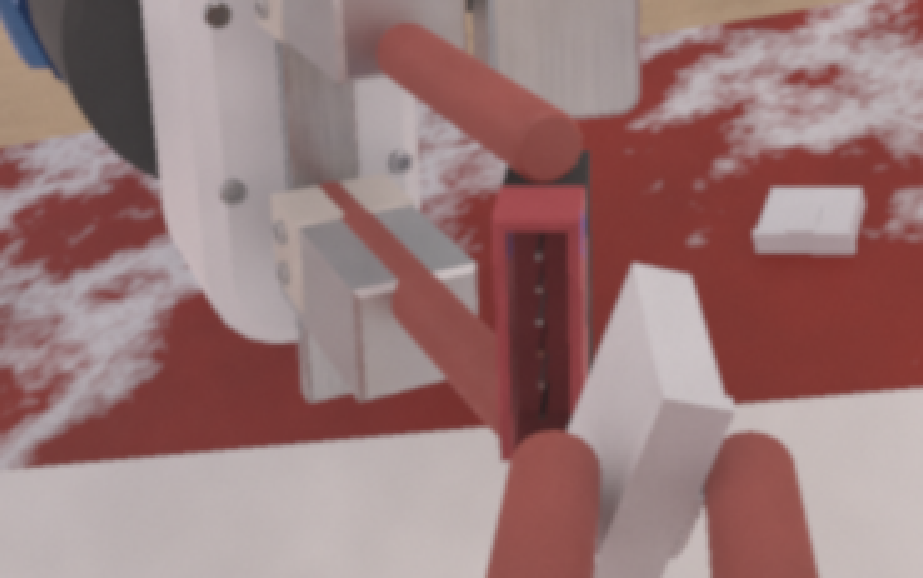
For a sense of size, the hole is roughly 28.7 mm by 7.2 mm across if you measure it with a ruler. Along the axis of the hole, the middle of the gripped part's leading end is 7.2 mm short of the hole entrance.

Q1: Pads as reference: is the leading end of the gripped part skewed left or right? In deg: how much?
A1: left, 8°
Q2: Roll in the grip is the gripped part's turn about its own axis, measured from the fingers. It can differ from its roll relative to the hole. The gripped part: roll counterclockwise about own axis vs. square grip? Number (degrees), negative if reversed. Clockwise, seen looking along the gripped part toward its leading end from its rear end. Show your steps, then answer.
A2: Across its leading end, its midline runs from (592, 364) to (648, 374)
Square in the fingers, that would run from (591, 372) to (650, 366)
So it's rolled about 19° clockwise
Answer: -19
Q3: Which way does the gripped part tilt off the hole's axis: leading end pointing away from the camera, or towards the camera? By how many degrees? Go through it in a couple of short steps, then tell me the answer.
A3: If it were straight, the gripped part would be seen about 29° from end-on
It's seen about 39° from end-on
Its rear end leans 39 - 29 = 10° away from the camera, so its leading end points towards the camera
Answer: towards, 10°
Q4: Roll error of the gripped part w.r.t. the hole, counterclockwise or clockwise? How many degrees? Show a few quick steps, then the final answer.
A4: Across its leading end, its midline runs from (592, 364) to (648, 374)
Matched to the hole, that would run from (591, 371) to (650, 367)
So it's rolled about 18° clockwise
Answer: clockwise, 18°
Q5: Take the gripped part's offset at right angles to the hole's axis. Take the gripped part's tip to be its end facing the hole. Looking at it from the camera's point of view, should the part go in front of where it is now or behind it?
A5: behind
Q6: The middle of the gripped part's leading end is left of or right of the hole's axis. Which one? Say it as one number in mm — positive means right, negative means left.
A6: 9.7
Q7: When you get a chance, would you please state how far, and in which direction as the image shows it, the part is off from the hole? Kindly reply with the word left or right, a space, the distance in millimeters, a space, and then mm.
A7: right 9.7 mm
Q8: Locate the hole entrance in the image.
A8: (539, 344)
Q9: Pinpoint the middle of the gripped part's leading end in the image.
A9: (620, 369)
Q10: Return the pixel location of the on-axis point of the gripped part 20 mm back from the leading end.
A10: (644, 496)
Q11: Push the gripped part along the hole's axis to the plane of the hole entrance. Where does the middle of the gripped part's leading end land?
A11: (622, 339)
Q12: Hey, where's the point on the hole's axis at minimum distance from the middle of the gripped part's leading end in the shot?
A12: (534, 374)
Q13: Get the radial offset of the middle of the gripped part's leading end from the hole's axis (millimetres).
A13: 9.8 mm
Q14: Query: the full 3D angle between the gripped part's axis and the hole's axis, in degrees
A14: 13°
